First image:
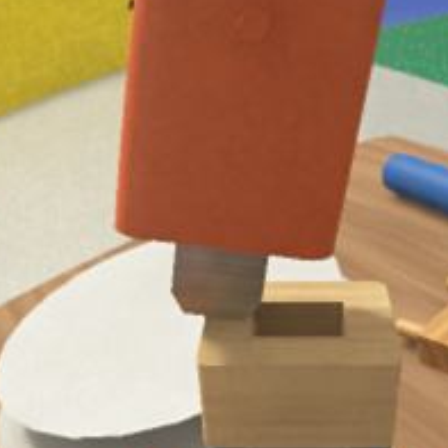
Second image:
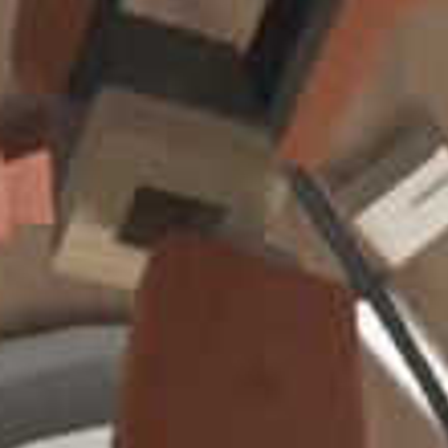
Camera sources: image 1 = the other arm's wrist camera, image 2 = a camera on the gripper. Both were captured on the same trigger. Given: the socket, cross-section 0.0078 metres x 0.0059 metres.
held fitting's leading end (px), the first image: (215,306)
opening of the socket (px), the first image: (299,318)
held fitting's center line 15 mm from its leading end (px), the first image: (239,132)
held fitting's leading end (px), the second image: (247,256)
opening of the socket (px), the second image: (170,225)
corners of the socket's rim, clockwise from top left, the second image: (138,183), (227,208), (200,265), (113,242)
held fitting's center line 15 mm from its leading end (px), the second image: (243,360)
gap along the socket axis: 1 mm
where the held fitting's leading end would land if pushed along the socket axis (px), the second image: (245,250)
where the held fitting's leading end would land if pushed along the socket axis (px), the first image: (215,316)
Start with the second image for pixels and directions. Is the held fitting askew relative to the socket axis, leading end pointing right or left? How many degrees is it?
9° right
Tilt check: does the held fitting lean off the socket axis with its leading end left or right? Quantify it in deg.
9° right
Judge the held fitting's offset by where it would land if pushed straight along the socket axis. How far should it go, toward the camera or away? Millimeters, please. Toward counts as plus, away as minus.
+4 mm
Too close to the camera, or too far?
Too far.
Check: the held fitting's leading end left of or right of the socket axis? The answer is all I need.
right
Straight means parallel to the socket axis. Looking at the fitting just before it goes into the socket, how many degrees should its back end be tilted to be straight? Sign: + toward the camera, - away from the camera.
-4°
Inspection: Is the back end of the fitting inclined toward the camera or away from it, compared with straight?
The back end is inclined 4° toward the camera.
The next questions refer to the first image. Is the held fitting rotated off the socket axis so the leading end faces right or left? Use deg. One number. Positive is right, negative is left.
-10
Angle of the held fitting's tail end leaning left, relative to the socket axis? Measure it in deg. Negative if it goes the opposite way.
-10
